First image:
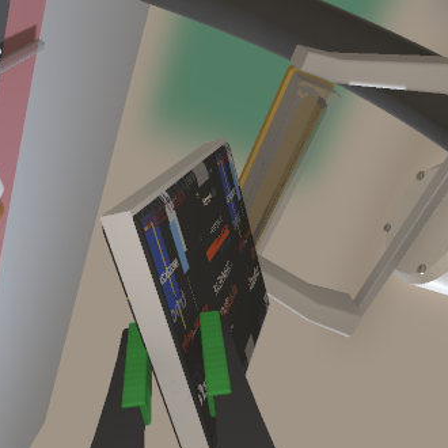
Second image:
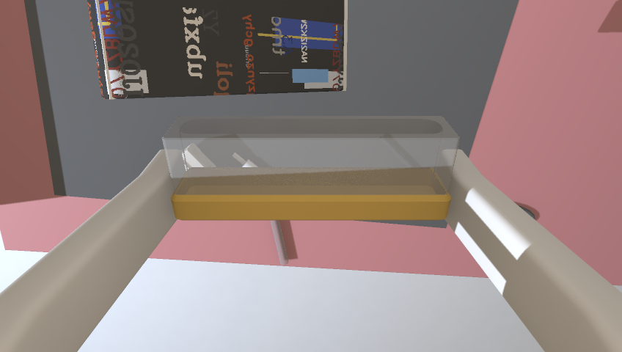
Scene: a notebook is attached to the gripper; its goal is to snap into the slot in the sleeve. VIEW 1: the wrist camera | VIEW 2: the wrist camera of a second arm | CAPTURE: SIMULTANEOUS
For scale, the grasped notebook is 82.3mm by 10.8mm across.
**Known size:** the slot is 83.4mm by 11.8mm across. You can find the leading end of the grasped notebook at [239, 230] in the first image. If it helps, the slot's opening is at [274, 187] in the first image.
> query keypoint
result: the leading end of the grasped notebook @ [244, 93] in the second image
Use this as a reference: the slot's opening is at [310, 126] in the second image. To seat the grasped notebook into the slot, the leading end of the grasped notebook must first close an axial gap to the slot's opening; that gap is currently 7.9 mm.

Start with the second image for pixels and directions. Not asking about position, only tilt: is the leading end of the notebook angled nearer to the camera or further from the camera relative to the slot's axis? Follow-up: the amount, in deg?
nearer, 16 deg

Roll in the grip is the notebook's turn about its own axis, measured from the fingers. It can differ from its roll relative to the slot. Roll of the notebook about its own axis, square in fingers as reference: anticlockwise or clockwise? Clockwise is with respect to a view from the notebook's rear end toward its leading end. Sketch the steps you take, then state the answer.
Across its leading end, its midline runs from [104, 98] to [337, 90]
Square in the fingers, that would run from [102, 97] to [346, 90]
So it's rolled about 8° anticlockwise
Answer: anticlockwise

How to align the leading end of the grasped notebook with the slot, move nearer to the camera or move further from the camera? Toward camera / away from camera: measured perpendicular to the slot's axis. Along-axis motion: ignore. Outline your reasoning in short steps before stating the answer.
The second image: leading end at [244, 93], slot at [310, 126]
The first image: leading end at [239, 230], slot at [274, 187]
Let g be the gap along the axis, d the offset away from the second image's camera, and s the offset to the right in the second image
s ≈ -20.9 mm
In the second image it looks 10.4 mm out along the axis: 0.92 g + 0.39 d + 0.04 s = 10.4
In the first image it looks -20.0 mm across the axis (right is positive): -0.83 d + 0.56 s = -20.0
Solving: g = 8.0 mm, d = 10.0 mm
Answer: nearer

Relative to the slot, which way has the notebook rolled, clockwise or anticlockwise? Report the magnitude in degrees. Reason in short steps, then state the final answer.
Across its leading end, its midline runs from [104, 98] to [337, 90]
Matched to the slot, that would run from [120, 94] to [368, 92]
So it's rolled about 38° anticlockwise
Answer: anticlockwise, 38 deg
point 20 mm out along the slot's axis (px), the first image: [279, 205]
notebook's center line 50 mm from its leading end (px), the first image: [209, 278]
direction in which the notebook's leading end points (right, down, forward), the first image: [0.30, -0.40, 0.86]
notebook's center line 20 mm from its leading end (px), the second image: [240, 28]
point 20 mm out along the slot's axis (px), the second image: [310, 62]
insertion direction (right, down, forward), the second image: [0.00, 0.86, 0.52]
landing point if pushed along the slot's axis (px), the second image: [246, 116]
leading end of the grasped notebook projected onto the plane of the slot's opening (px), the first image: [238, 223]

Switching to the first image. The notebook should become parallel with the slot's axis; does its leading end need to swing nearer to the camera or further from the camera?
nearer

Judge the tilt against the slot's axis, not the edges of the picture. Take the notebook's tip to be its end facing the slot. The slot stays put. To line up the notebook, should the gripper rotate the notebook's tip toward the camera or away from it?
Rotate the tip 9° toward the camera.
